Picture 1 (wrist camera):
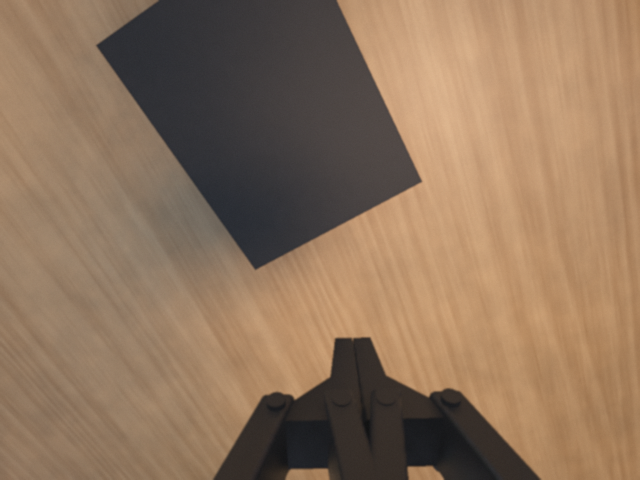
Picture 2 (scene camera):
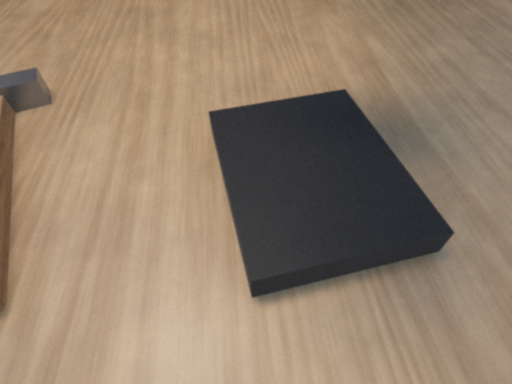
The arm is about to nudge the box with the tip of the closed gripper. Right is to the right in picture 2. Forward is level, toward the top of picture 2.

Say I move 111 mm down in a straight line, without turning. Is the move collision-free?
Yes
